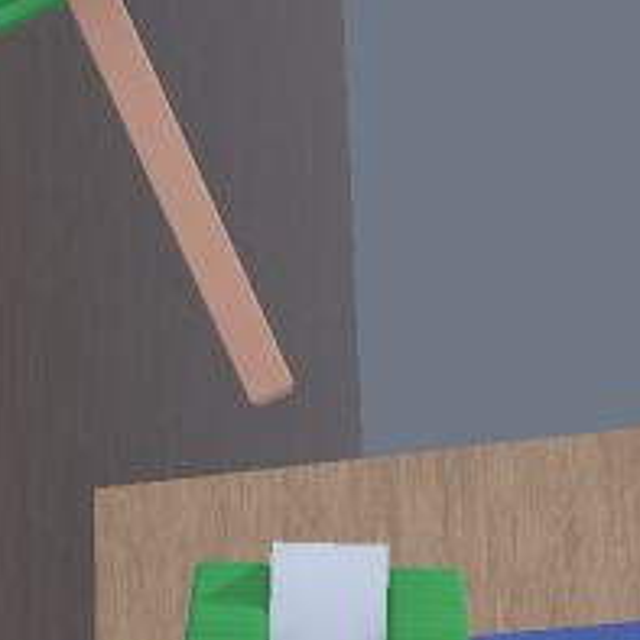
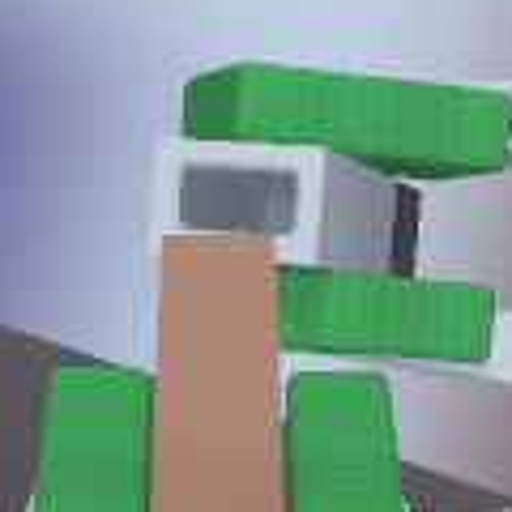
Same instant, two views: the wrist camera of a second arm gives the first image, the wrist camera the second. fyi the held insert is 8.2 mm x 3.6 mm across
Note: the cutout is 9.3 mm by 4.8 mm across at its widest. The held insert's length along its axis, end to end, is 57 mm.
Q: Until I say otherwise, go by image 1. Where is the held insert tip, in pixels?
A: (273, 395)

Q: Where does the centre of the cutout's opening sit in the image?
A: (329, 555)

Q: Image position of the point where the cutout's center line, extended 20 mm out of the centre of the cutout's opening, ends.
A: (337, 310)

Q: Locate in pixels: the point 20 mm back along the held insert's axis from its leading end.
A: (166, 159)

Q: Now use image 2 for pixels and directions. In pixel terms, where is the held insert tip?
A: (218, 255)

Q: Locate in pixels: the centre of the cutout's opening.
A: (235, 200)

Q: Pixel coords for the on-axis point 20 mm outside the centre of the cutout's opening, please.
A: (161, 175)

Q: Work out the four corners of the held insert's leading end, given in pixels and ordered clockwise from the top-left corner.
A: (167, 235), (269, 236), (268, 274), (166, 273)

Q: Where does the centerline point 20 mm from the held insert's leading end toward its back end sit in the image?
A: (217, 374)

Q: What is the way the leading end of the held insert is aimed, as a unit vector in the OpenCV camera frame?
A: [0.03, -0.53, 0.85]

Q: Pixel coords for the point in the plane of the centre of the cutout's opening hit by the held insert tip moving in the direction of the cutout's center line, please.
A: (261, 266)

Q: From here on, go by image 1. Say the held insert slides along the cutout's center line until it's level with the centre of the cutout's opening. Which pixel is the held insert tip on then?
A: (268, 549)

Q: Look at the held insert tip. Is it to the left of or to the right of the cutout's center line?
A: Left

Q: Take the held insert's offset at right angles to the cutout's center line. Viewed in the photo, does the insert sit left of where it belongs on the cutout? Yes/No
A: Yes

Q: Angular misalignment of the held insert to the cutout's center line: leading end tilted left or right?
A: Right

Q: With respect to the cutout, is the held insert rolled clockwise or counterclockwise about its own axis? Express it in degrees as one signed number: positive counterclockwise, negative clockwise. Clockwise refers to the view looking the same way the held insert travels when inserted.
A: 0

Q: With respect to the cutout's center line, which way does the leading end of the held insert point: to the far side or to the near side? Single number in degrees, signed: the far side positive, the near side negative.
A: 18

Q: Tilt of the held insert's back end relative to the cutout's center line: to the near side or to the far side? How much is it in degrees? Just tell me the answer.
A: Near side, 18 degrees

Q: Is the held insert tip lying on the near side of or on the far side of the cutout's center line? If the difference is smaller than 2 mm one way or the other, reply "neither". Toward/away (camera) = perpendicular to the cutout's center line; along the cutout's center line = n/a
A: Near side

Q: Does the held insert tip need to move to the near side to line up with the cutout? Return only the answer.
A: No

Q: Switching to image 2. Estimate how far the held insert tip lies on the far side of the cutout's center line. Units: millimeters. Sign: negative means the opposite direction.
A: -3.5

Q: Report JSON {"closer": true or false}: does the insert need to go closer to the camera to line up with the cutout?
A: {"closer": false}
